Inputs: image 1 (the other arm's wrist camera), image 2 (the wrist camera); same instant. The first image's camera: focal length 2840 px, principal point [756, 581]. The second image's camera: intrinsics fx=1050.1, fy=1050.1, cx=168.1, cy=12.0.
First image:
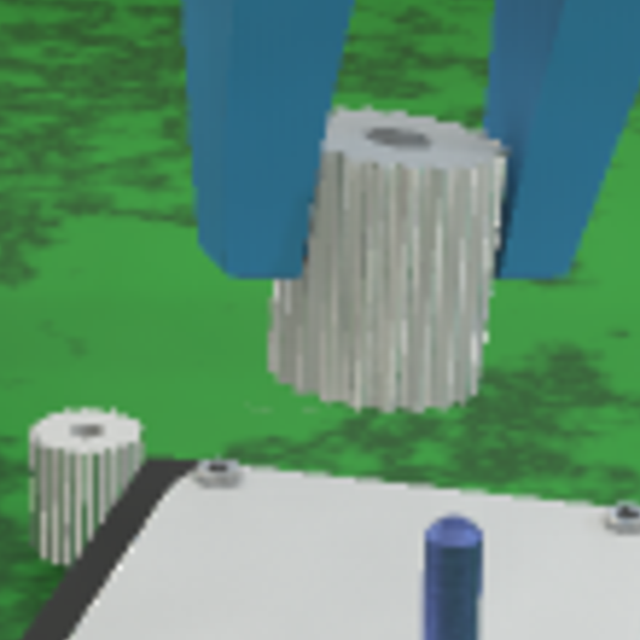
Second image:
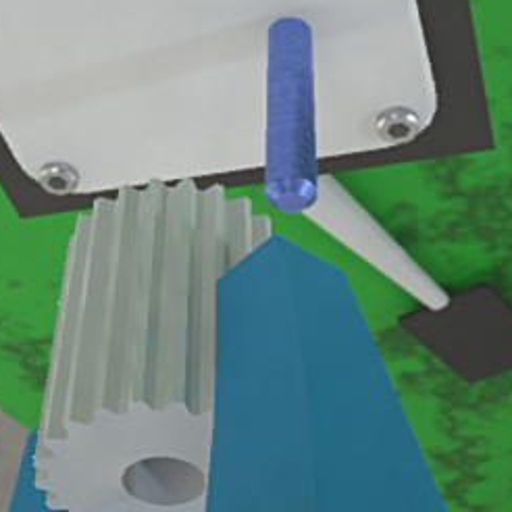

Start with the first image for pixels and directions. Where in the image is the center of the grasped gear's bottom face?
[373, 374]
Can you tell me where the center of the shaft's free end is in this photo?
[454, 522]
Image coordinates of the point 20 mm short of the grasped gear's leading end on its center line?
[395, 168]
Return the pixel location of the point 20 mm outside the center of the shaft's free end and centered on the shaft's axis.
[462, 322]
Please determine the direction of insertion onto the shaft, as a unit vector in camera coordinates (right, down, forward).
[-0.08, 0.89, 0.44]
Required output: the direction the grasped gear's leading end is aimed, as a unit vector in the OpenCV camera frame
[-0.15, 0.91, 0.38]
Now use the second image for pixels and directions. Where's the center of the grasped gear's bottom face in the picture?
[175, 255]
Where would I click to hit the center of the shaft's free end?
[291, 202]
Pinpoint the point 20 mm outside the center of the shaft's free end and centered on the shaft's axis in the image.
[292, 375]
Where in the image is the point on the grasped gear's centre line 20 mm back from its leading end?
[165, 448]
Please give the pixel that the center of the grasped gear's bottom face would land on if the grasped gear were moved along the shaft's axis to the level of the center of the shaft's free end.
[183, 169]
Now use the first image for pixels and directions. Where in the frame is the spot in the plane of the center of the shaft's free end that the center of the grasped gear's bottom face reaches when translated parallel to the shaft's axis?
[370, 479]
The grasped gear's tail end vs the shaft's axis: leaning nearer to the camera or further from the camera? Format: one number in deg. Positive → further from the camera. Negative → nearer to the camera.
+3
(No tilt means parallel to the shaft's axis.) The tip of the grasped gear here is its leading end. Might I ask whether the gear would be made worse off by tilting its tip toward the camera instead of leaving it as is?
Yes
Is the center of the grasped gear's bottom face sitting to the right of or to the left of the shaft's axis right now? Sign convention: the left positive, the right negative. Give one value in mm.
+8.0
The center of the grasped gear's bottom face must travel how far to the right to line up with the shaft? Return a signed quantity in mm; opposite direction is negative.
+8.0
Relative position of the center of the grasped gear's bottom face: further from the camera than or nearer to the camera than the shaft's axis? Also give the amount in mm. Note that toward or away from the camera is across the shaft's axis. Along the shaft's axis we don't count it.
further, 8.9 mm
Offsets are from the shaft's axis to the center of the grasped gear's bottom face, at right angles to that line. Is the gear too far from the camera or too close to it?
Too far from the camera, by 8.9 mm.
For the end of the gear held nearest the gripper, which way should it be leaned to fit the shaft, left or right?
left
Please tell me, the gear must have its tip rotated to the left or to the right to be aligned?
To the right.
